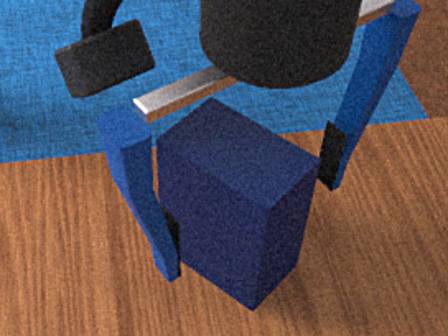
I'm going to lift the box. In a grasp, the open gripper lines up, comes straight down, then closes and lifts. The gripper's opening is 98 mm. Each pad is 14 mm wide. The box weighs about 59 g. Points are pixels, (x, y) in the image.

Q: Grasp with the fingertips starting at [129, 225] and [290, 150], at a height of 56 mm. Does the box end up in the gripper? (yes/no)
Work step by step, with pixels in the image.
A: Way in: clear.
The fingers overlap it by 29 mm from their tips.
Width at the pads: 47 mm
Once gripped, the pads press on it about 15° from head-on.
Weight: about 59 g
Center of mass: [232, 208], 9 mm horizontally from the middle of where it's gripped
The pads can hold that.
Answer: yes
